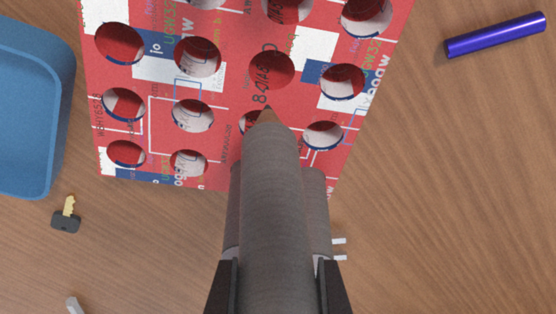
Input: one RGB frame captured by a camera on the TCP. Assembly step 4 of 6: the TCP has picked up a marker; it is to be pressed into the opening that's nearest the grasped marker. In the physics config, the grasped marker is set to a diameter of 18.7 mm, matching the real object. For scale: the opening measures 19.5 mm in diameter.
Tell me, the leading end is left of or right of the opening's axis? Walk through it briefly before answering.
Leading end at [267, 106], opening at [271, 70]
Gap along the axis ≈ 24.3 mm
Pushed straight in, it lands at [268, 71]
Its miss has a component of 3.2 px left
Scale that way ≈ 2.4 px/mm
Offset = 3.2 / 2.4 = 1.3 mm
So: Left
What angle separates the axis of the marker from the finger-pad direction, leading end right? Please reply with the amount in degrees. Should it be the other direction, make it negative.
-3
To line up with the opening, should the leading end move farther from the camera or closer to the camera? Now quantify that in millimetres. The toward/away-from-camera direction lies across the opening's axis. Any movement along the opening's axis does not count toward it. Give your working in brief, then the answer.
Leading end at [267, 106], opening at [271, 70]
Gap along the axis ≈ 24.3 mm
Pushed straight in, it lands at [268, 71]
Its miss has a component of 0.7 px farther from the camera
Scale that way ≈ 2.07 px/mm
Offset = 0.7 / 2.07 = 0.3 mm
So: Closer, 0.3 mm
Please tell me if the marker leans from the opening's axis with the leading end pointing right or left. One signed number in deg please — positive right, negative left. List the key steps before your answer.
Leading end at [267, 106]
50 mm back along its center line: [272, 203]
If it were straight, that would be at [264, 209]
The difference has a component of 8.1 px right
At about 3.46 px/mm, that's 8.1 / 3.46 = 2.3 mm
Its rear end leans asin(2.3 / 50) = 3° that way, so its leading end points left
So: -3
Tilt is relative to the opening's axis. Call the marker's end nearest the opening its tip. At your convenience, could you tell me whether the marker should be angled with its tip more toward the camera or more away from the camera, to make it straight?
Toward
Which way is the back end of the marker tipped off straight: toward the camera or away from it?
The back end is tipped toward the camera.
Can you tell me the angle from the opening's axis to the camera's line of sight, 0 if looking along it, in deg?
32 degrees
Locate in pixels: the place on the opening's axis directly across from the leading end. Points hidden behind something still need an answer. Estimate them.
[271, 105]
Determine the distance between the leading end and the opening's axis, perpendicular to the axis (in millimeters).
1.4 mm
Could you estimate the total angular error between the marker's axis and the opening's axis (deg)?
4 degrees
